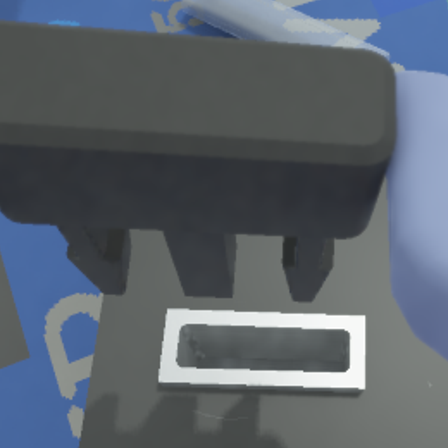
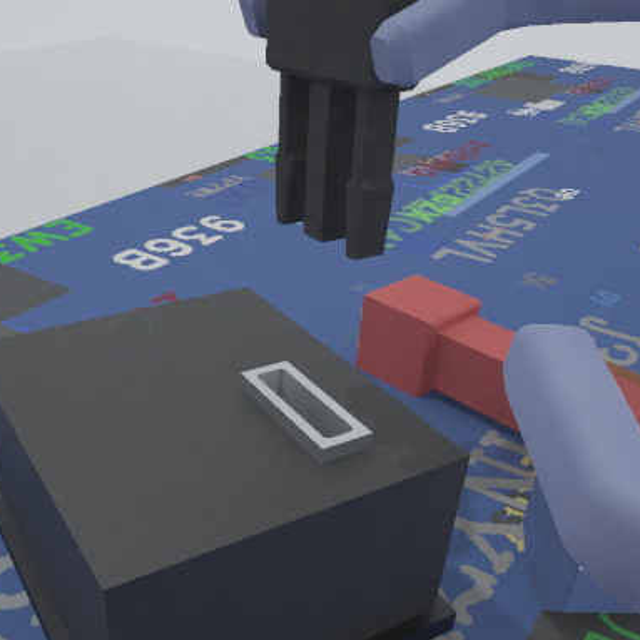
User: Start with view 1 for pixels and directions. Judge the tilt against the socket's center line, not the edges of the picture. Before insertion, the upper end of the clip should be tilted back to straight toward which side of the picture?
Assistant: Left
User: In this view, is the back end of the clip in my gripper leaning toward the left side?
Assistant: No
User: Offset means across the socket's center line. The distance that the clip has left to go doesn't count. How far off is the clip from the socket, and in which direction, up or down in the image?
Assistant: 1 mm up
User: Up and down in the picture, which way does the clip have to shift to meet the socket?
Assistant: Down
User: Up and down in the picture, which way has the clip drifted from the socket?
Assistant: Up
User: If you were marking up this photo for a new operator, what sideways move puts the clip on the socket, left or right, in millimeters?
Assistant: Right, 4 mm
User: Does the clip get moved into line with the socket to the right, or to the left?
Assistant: right
